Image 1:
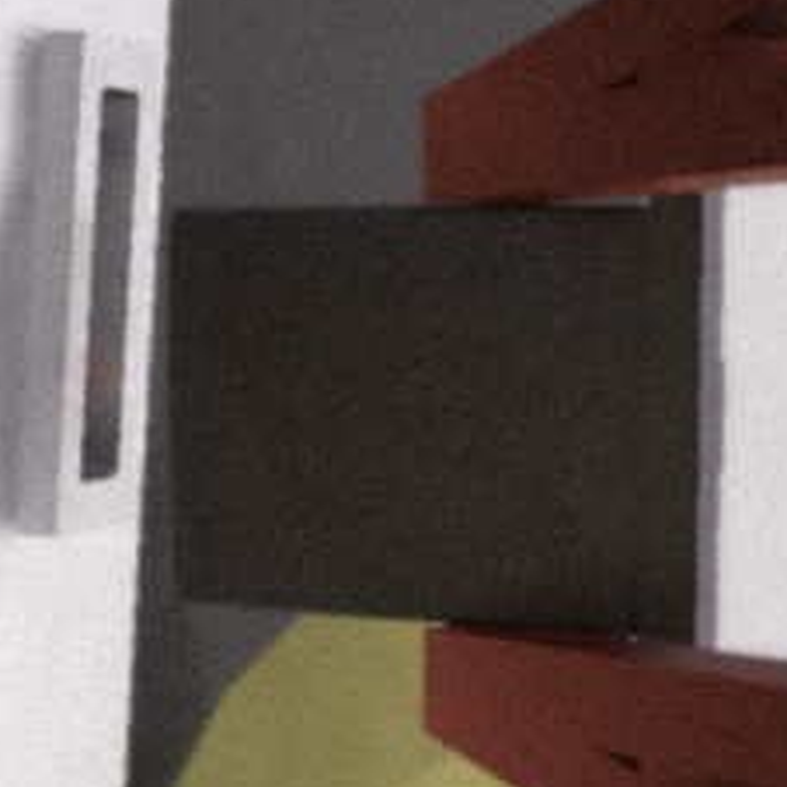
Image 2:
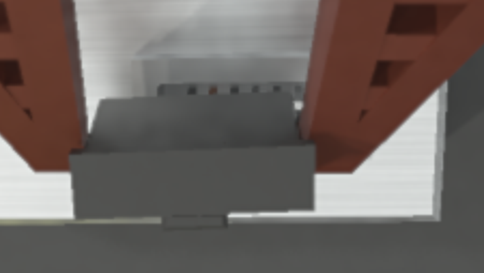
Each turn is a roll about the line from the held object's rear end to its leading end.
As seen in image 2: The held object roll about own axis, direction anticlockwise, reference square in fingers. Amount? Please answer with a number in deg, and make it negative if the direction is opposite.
3
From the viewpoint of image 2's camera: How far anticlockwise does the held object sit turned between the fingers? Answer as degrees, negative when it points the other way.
3
